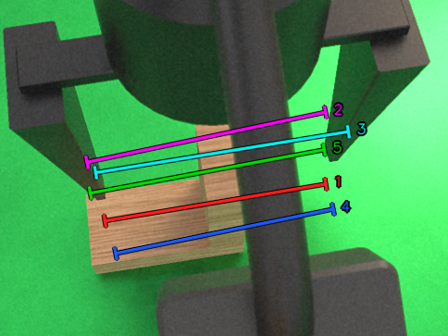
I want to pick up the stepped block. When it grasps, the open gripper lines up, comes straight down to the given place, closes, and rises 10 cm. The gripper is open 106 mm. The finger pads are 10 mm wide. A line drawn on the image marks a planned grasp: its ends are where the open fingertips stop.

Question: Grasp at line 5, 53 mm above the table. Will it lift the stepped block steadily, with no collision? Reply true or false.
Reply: true
